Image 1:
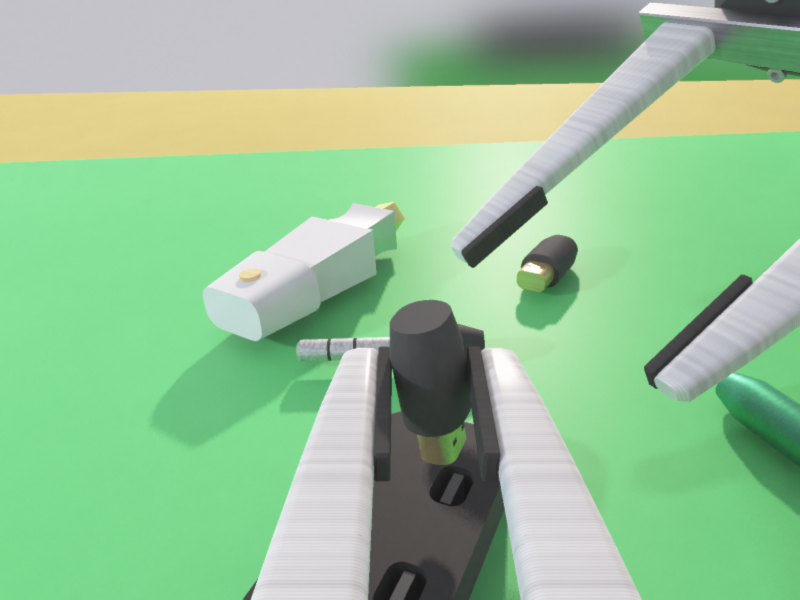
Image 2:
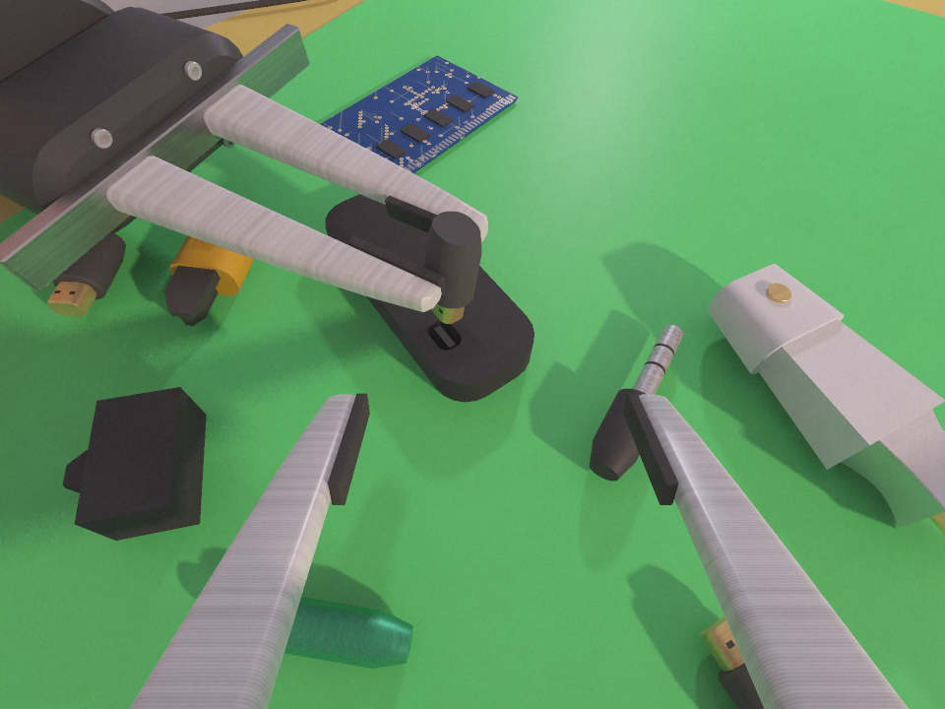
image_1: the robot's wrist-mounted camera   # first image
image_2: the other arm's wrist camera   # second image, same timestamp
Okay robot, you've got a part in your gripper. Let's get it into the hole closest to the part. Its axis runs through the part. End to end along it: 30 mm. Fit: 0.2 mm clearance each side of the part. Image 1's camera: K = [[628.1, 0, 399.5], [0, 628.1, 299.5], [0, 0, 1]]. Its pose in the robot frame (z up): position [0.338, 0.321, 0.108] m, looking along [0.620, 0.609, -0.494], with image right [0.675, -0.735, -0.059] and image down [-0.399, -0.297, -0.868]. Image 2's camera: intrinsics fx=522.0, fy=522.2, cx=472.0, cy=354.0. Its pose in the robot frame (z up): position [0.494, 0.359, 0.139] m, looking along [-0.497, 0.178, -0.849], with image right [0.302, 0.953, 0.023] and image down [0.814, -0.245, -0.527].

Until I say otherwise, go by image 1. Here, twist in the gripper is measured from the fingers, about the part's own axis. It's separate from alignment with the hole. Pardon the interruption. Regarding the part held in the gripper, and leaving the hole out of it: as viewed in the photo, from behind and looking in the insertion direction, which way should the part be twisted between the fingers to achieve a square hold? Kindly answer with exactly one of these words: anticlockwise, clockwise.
anticlockwise
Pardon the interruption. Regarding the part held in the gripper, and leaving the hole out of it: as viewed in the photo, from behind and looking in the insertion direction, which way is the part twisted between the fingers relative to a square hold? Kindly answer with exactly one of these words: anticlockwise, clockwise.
clockwise
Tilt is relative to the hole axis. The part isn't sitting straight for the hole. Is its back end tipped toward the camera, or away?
Away
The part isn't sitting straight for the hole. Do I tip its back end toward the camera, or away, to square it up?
Toward
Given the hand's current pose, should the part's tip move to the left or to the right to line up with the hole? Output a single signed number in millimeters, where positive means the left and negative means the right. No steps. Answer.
-1.4
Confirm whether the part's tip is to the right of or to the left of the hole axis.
Left
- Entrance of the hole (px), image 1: [452, 485]
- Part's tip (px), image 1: [444, 447]
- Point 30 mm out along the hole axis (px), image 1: [449, 365]
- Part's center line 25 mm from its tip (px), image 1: [424, 338]
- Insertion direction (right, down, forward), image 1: [0.06, 0.87, 0.49]
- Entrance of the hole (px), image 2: [444, 334]
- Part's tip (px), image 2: [445, 309]
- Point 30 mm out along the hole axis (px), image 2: [441, 267]
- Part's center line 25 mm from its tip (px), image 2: [454, 242]
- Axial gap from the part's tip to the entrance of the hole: 10.6 mm
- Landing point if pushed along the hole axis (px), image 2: [446, 331]
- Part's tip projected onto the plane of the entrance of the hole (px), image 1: [445, 486]
